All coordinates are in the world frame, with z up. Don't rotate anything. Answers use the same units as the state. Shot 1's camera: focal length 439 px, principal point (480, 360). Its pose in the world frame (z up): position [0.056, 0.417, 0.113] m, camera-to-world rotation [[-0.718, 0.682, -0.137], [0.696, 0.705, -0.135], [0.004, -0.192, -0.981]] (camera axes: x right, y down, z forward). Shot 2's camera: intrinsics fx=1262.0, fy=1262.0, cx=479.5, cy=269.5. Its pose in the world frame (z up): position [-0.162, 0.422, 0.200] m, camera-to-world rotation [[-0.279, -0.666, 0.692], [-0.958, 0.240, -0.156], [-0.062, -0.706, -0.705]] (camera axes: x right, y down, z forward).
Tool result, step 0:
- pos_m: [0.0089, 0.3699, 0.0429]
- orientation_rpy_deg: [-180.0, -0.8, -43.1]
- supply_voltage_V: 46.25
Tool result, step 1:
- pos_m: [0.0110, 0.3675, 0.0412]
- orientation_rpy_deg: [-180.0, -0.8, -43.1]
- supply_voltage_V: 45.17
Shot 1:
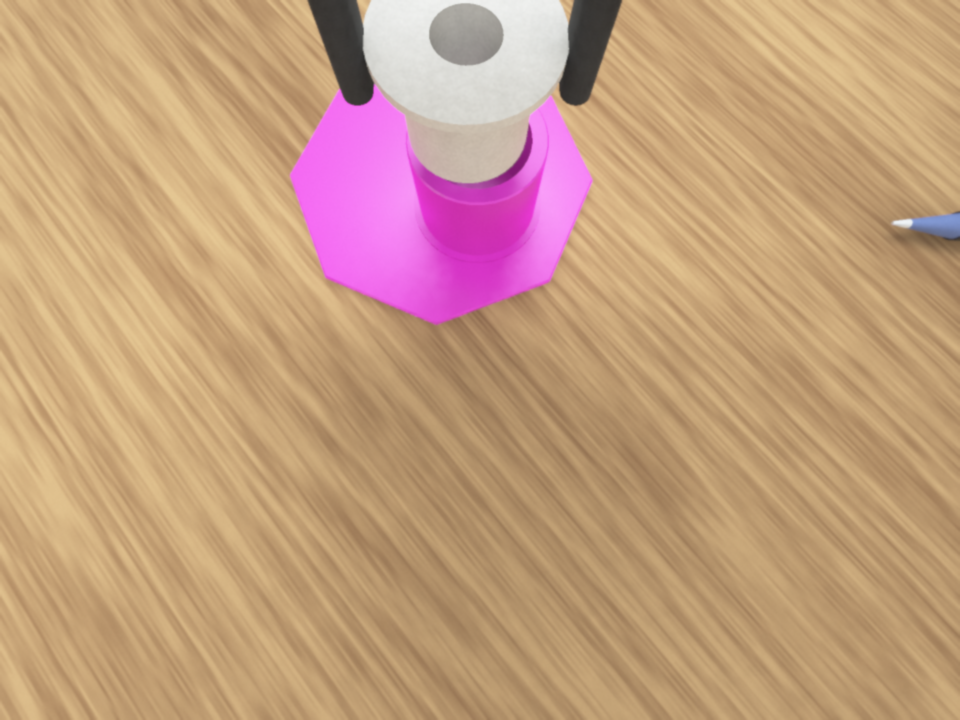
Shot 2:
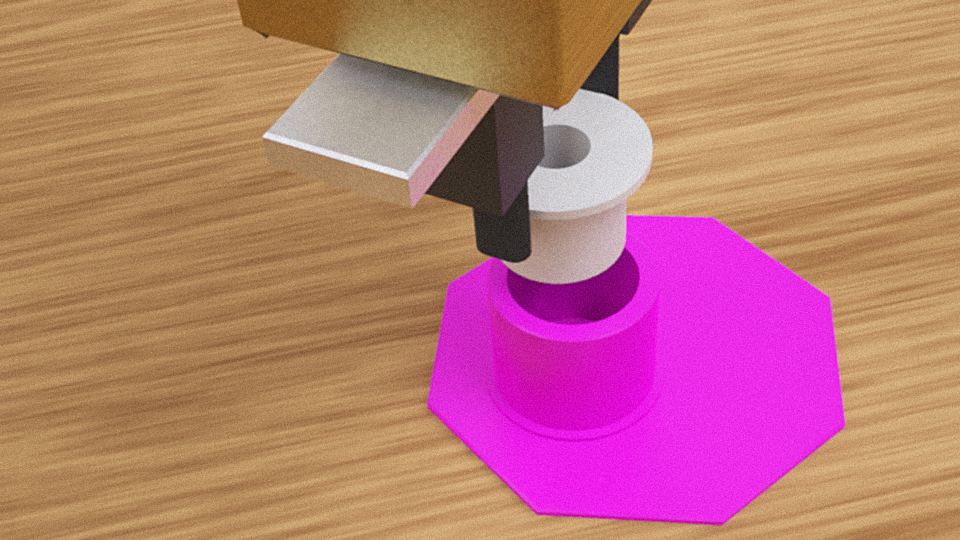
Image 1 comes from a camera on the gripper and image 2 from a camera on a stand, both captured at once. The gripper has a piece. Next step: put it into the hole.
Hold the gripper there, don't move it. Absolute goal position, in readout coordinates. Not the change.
[0.0110, 0.3675, 0.0412]
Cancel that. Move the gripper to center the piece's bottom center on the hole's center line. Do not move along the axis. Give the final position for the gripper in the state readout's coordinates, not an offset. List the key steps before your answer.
Now at [0.0110, 0.3675, 0.0412]
Move by [-0.0042, -0.0013, 0.0000]
x: 0.0110 - 0.0042 = 0.0068
y: 0.3675 - 0.0013 = 0.3662
z: 0.0412 + 0.0000 = 0.0412
=> [0.0068, 0.3662, 0.0412]
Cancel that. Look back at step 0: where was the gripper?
[0.0089, 0.3699, 0.0429]
